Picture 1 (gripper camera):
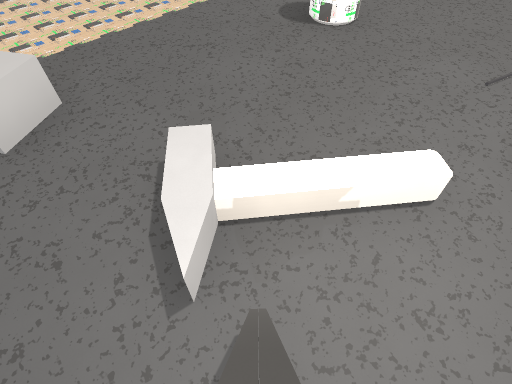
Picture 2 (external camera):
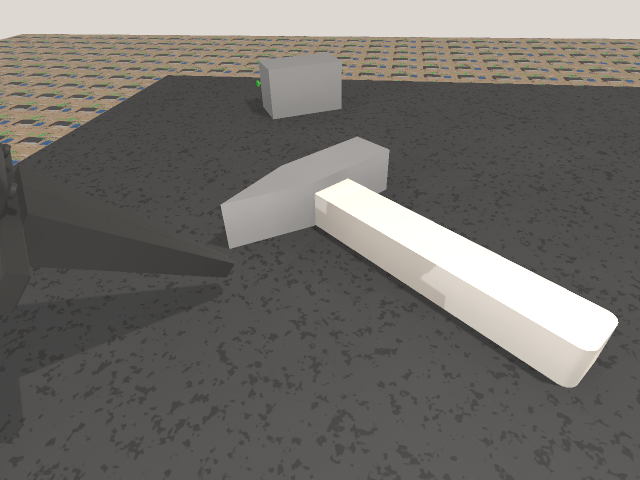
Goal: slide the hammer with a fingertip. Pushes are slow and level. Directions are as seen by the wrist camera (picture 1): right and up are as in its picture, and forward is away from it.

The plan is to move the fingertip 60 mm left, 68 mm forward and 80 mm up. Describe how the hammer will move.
It slides, and turns clockwise by about 30° (seen from above).

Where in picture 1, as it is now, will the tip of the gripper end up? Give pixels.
(173, 162)

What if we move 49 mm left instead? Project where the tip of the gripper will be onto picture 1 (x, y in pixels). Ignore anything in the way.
(157, 315)

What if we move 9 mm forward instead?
(258, 307)

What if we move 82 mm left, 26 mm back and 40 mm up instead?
(52, 240)
